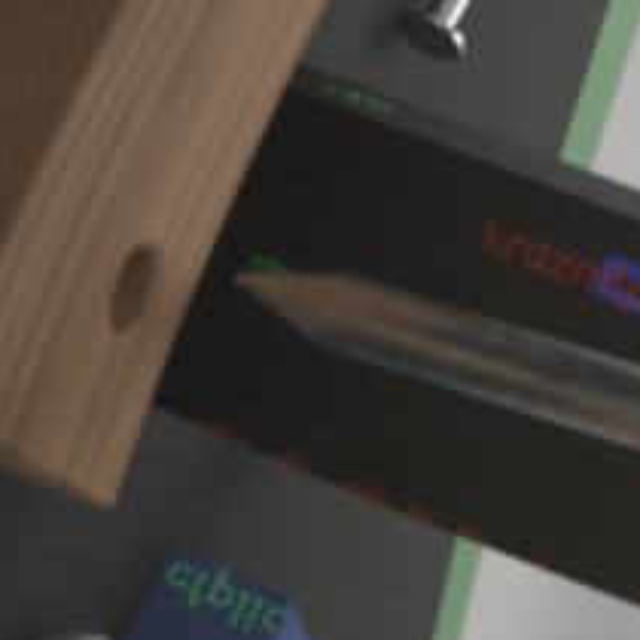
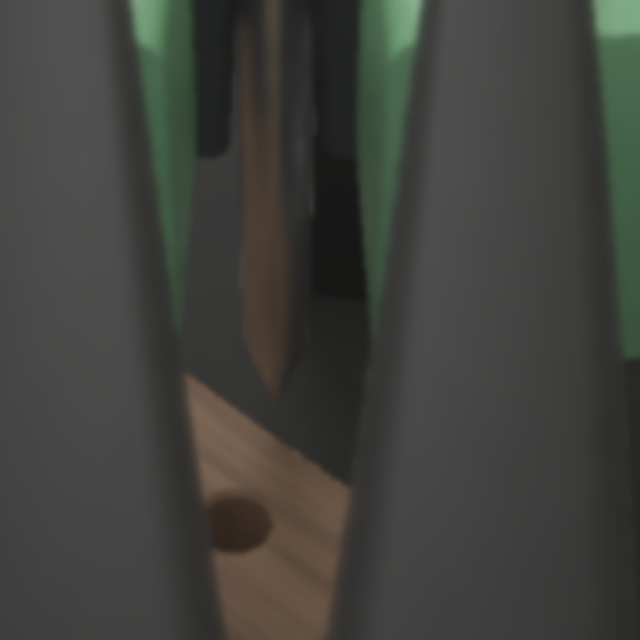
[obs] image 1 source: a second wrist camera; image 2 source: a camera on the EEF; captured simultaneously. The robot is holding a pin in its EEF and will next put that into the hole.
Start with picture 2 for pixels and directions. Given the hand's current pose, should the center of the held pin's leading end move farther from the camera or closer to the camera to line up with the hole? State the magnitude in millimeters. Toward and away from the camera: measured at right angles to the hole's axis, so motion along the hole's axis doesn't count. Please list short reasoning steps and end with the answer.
Picture 2: tip at (276, 396), hole at (235, 521)
Picture 1: tip at (237, 277), hole at (136, 291)
Let g be the gap along the axis, d the offset away from picture 2's camera, and s the offset to the right in picture 2
s ≈ 3.5 mm
In picture 2 it looks 10.7 mm out along the axis: 0.58 g + 0.82 d - 0.02 s = 10.7
In picture 1 it looks 6.8 mm out along the axis: 0.9 g + 0.37 d + 0.23 s = 6.8
Solving: g = 1.8 mm, d = 11.9 mm
=> 11.9 mm closer
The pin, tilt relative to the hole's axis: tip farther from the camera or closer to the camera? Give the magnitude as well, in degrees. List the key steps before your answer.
If it were straight, the pin would be seen about 40° from end-on
It's seen about 39° from end-on
Its back end leans 40 - 39 = 1° closer to the camera, so its tip points farther from the camera
=> 1° farther
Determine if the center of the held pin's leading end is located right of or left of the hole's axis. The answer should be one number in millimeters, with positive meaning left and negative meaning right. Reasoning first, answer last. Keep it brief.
Tip at (276, 396), hole at (235, 521)
Gap along the axis ≈ 1.8 mm
Pushed straight in, it lands at (276, 409)
Its miss has a component of 43.2 px right
Scale that way ≈ 12.24 px/mm
Offset = 43.2 / 12.24 = 3.5 mm
=> -3.5
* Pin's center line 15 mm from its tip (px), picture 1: (424, 338)
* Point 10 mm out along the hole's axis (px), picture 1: (271, 336)
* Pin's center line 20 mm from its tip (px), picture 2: (276, 230)
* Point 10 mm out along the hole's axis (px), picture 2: (232, 446)
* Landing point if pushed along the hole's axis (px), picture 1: (216, 270)
